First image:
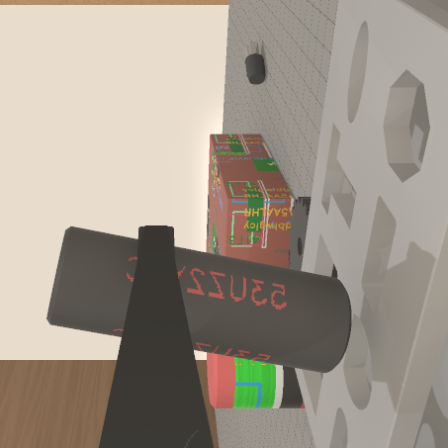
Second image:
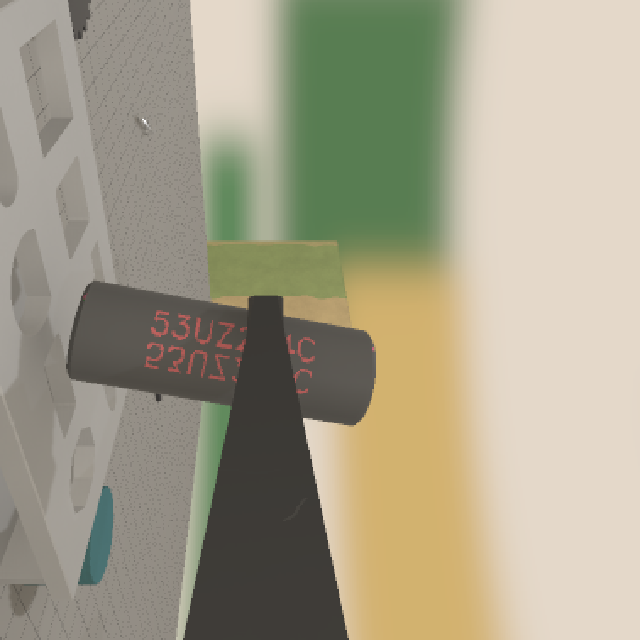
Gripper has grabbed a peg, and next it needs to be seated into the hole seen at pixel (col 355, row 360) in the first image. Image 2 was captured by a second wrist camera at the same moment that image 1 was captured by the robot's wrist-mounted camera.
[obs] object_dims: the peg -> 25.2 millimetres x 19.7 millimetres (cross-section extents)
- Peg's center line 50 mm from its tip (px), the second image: (271, 362)
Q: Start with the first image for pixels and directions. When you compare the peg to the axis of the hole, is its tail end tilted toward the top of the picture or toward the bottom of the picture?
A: Up
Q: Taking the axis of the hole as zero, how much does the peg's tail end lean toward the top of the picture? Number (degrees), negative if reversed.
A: 9
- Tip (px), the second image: (79, 328)
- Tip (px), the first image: (331, 324)
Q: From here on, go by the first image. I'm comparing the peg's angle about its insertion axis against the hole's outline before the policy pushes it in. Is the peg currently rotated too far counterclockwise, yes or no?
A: No.
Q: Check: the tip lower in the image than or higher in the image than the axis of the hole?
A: Higher
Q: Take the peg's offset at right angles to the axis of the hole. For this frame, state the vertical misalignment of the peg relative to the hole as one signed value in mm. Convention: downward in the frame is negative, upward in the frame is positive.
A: +9.4 mm
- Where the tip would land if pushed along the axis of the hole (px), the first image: (364, 324)
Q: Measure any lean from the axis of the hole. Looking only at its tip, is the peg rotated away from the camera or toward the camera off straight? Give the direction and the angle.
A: Away from the camera, 10°
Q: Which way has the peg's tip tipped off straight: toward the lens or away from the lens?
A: Away from the lens, by 10°.
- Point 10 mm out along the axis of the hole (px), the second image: (75, 282)
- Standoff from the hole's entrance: 0.0089 m
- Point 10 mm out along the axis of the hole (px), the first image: (320, 360)
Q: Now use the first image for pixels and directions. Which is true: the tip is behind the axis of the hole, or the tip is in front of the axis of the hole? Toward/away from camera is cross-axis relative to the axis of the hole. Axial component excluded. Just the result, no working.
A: In front
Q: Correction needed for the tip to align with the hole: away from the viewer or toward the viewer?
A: Away
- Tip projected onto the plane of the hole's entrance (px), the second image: (44, 328)
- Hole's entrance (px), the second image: (33, 282)
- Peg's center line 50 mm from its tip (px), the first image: (150, 291)
